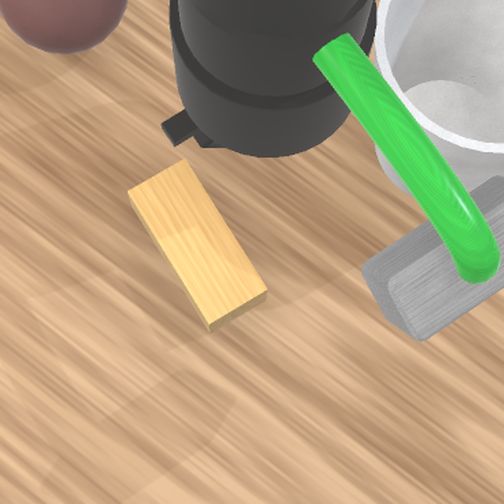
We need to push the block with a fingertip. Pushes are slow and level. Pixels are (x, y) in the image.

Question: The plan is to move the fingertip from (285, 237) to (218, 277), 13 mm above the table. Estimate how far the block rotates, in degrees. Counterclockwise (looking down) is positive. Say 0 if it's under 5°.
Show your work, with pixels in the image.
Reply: In the image, it goes mostly left.
The center of mass is at (197, 246).
The push's line passes below the center of mass.
Pushing left, below the center of mass, turns it clockwise.
Answer: -35
